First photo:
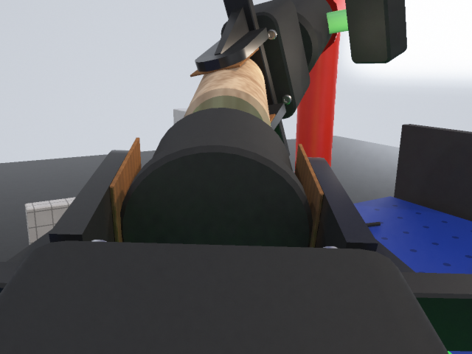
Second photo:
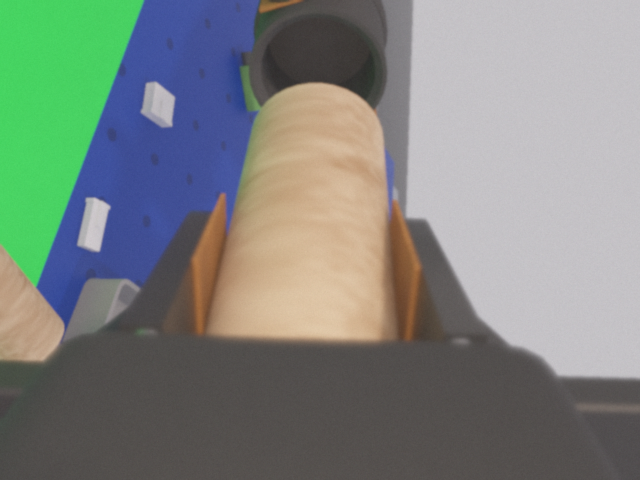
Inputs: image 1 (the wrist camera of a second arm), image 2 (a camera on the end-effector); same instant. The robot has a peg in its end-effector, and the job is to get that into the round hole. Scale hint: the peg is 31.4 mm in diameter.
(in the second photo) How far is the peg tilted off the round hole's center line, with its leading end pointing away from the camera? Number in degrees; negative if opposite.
1

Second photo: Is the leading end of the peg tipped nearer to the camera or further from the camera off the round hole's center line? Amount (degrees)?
1° further

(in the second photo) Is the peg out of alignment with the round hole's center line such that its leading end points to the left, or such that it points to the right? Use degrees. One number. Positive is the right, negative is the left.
1
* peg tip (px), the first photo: (226, 134)
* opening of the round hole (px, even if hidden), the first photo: (221, 174)
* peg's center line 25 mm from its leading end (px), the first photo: (229, 113)
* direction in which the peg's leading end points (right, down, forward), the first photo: [-0.03, 0.43, -0.90]
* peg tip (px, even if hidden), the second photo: (317, 138)
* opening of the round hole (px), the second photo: (317, 77)
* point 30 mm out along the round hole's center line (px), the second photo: (313, 139)
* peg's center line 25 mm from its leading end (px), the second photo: (312, 206)
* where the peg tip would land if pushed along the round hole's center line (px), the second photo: (320, 76)
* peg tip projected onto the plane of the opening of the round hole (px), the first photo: (222, 171)

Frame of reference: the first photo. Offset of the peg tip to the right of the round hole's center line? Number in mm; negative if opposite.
0.1
